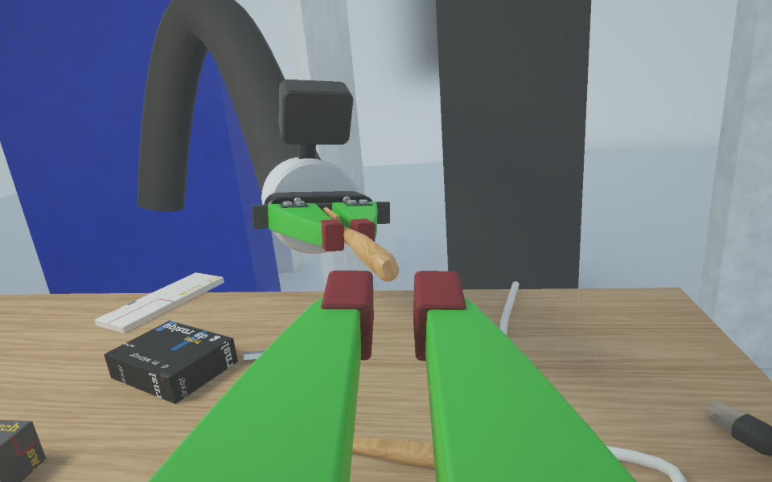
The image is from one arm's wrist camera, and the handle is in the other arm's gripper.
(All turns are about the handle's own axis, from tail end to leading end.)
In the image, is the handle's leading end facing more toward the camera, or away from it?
toward
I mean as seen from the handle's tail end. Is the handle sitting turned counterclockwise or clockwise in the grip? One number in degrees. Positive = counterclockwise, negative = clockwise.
-25
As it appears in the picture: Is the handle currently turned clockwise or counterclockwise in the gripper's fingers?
counterclockwise
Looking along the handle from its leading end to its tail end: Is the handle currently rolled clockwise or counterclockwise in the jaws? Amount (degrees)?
counterclockwise, 25°
